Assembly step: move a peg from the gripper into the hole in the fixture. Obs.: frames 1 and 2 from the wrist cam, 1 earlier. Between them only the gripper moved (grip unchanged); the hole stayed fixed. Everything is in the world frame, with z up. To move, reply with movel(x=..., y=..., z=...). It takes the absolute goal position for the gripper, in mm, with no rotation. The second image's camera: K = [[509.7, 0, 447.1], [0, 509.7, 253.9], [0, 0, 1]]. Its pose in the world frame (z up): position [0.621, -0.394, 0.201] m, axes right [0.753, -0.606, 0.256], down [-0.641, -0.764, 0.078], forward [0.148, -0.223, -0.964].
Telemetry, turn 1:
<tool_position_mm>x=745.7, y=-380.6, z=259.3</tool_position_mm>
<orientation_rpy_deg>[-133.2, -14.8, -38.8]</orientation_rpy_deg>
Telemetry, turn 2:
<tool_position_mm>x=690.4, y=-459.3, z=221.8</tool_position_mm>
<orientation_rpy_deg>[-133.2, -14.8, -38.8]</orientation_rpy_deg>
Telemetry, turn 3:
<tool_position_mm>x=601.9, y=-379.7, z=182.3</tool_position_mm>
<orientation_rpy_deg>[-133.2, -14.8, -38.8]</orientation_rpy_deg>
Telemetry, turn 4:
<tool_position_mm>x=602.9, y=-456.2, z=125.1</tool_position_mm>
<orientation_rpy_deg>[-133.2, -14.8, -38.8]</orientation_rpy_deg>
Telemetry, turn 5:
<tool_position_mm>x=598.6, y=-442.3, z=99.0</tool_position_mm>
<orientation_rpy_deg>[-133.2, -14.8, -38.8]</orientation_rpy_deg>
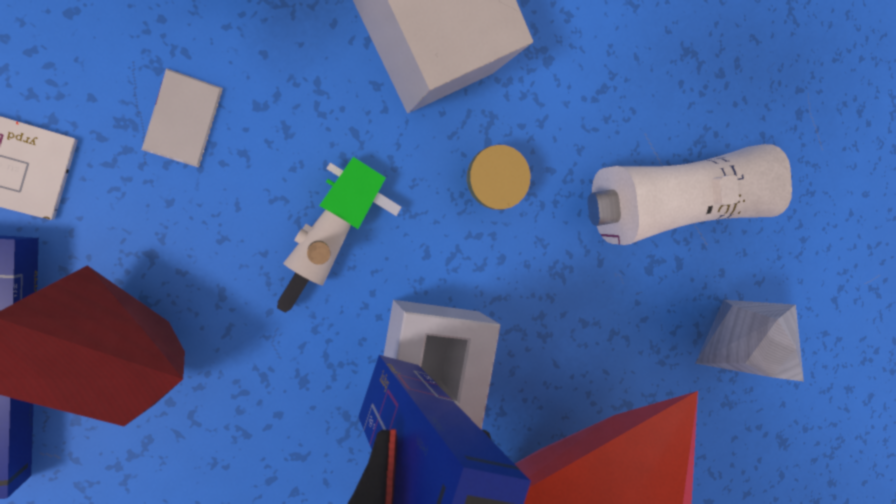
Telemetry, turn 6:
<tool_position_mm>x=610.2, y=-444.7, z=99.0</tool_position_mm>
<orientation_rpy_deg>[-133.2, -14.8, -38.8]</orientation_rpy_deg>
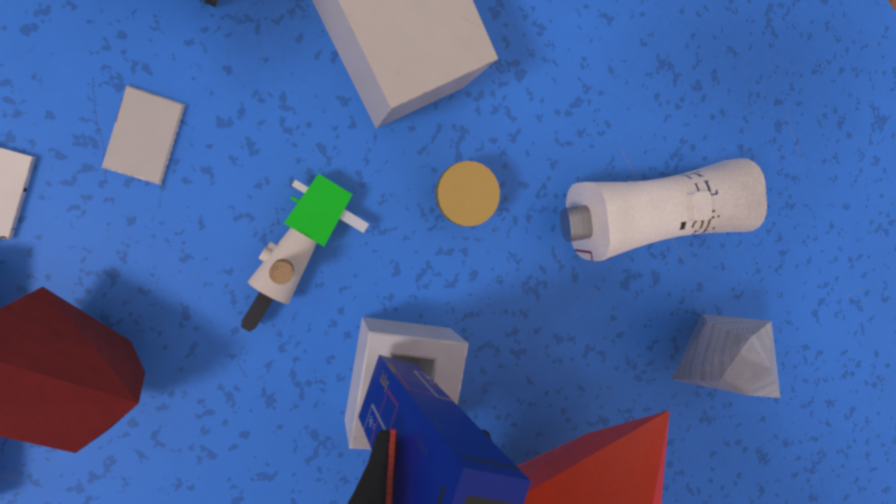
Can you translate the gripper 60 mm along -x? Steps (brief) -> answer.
Now at x=610.2, y=-444.7, z=99.0
Move by x=-60.0, y=0.0, z=0.0
x: 610.2 - 60.0 = 550.2
y: -444.7 + 0.0 = -444.7
z: 99.0 + 0.0 = 99.0
Answer: movel(x=550.2, y=-444.7, z=99.0)
